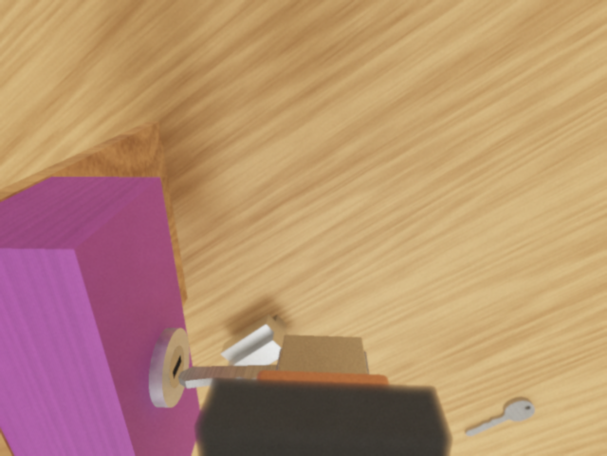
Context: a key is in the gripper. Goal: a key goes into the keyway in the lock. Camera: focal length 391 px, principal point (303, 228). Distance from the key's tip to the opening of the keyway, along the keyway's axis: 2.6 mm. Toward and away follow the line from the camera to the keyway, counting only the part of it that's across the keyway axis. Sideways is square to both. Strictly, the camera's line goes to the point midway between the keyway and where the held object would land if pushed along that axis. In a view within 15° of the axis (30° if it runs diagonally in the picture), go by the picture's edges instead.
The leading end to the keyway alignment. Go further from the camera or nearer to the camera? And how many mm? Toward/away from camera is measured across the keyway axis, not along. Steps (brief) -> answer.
Leading end at (180, 378), keyway at (177, 366)
Gap along the axis ≈ 2.6 mm
Pushed straight in, it lands at (172, 377)
Its miss has a component of 3.4 px nearer to the camera
Scale that way ≈ 1.06 px/mm
Offset = 3.4 / 1.06 = 3.2 mm
So: 3.2 mm further
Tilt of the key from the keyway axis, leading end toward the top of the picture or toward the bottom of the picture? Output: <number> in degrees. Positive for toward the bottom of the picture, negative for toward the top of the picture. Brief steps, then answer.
Leading end at (180, 378)
20 mm back along its center line: (241, 376)
If it were straight, that would be at (242, 379)
The difference has a component of 3.2 px toward the top of the picture
At about 3.43 px/mm, that's 3.2 / 3.43 = 0.9 mm
Its back end leans asin(0.9 / 20) = 3° that way, so its leading end points toward the bottom of the picture
So: 3
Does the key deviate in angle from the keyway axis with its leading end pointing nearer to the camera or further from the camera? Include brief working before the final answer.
If it were straight, the key would be seen about 72° from end-on
It's seen about 67° from end-on
Its back end leans 72 - 67 = 5° nearer to the camera, so its leading end points further from the camera
So: Further
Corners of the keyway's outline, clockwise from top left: (180, 354), (181, 361), (173, 379), (172, 371)
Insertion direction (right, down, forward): [-1.00, -0.01, 0.04]
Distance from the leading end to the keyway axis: 4.7 mm
